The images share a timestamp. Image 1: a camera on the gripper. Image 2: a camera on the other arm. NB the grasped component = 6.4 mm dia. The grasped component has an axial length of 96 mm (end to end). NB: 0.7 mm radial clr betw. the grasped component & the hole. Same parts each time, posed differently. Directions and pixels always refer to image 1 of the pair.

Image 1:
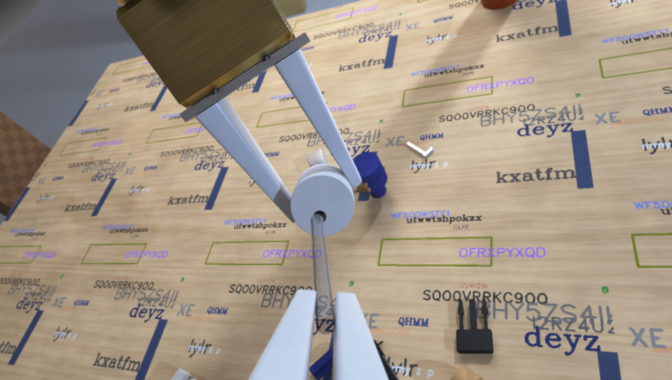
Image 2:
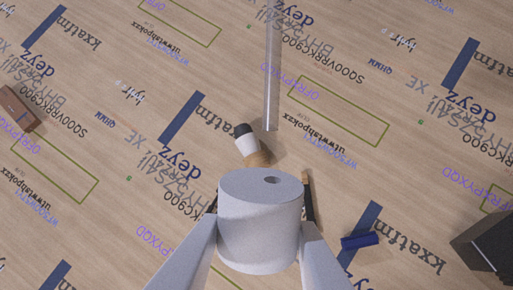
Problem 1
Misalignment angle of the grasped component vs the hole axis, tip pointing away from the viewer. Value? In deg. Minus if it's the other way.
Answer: -3
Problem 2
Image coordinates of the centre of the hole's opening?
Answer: (319, 217)
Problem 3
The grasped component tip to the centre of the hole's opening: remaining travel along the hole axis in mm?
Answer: 24.8 mm

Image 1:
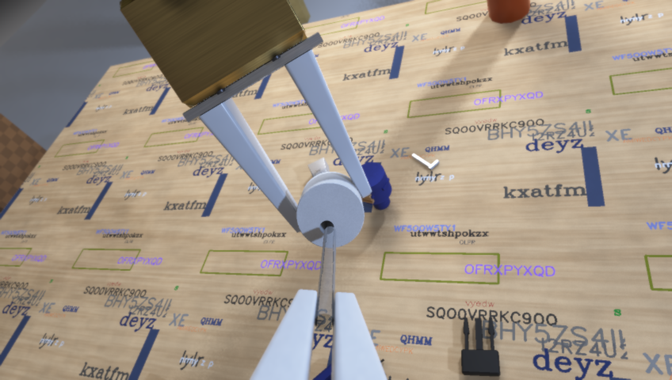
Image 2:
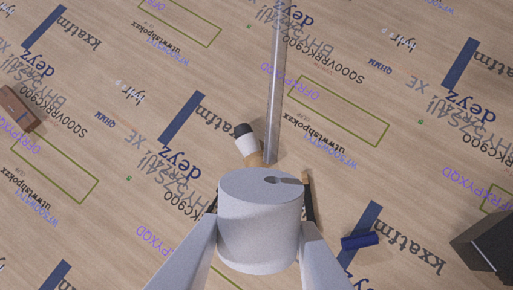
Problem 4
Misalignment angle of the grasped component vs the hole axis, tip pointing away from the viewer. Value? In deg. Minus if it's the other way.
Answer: 0
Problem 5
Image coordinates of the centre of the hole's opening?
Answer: (326, 227)
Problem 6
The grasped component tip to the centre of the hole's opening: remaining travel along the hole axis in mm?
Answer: 8.3 mm

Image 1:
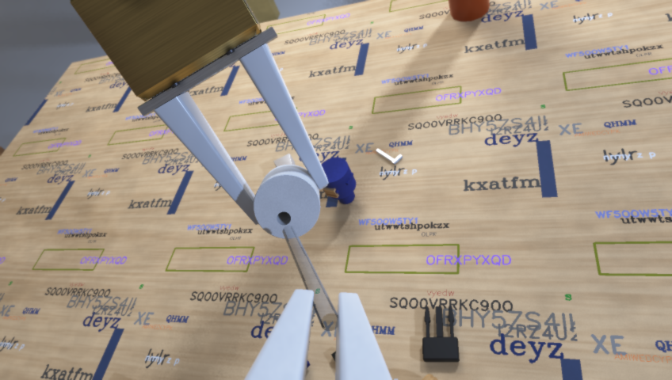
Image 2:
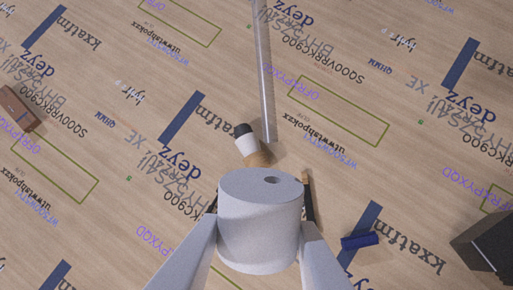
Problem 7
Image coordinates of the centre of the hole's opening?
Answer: (283, 218)
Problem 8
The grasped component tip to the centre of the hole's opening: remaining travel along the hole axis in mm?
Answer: 16.9 mm

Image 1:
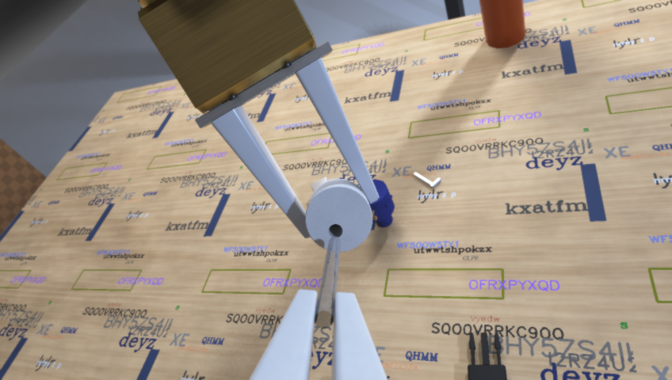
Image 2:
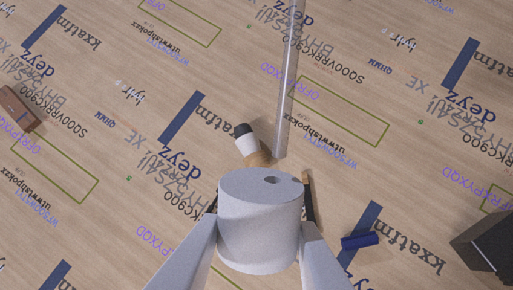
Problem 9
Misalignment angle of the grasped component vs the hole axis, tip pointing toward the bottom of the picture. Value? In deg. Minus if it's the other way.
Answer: 0
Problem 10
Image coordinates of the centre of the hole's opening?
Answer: (335, 231)
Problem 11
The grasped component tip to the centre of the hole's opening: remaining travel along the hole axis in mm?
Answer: 10.4 mm
